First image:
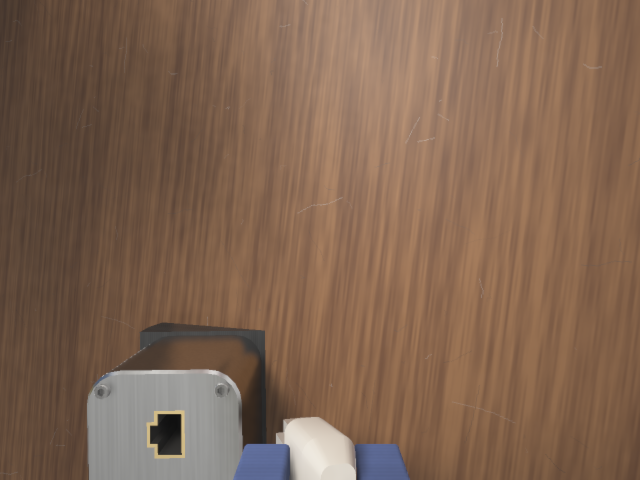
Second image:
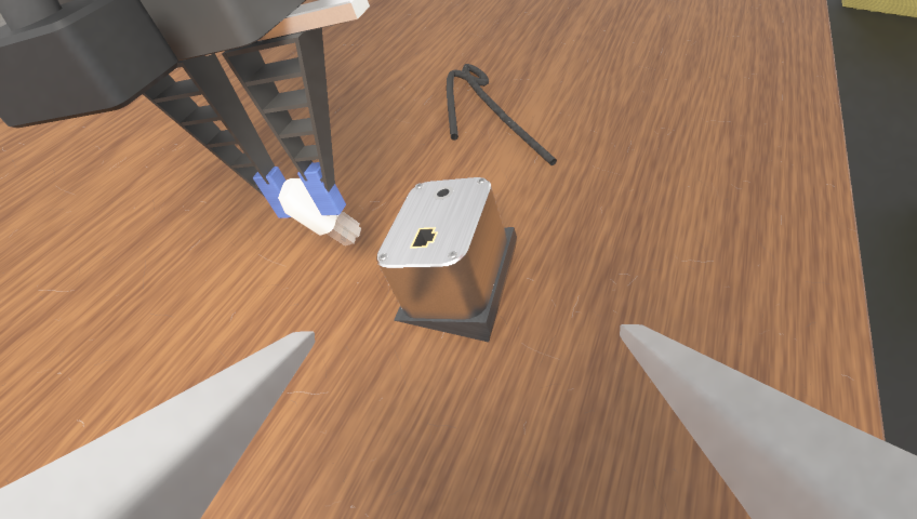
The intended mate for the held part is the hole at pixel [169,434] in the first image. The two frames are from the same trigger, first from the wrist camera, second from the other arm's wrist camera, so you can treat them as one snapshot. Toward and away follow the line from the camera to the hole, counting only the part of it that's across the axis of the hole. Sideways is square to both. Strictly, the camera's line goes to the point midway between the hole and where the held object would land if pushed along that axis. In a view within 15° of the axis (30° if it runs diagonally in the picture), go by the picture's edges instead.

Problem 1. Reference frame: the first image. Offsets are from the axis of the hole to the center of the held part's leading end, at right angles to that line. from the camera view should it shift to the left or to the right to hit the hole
to the left
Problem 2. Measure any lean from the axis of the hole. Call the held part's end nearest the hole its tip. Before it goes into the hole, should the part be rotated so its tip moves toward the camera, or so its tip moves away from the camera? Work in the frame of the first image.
It should be rotated so its tip moves toward the camera.
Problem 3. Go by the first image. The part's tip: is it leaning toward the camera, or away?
away
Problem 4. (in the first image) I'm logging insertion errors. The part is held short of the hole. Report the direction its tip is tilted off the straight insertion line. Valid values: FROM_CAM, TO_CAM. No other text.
FROM_CAM
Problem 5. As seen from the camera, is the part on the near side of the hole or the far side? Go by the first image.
near
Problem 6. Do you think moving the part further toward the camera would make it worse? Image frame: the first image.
Yes
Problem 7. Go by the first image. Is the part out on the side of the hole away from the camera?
No
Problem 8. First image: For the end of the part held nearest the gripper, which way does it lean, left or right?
right
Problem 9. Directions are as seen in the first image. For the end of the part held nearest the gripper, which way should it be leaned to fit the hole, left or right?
left
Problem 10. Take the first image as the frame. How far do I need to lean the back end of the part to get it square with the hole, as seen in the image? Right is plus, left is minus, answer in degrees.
-8°
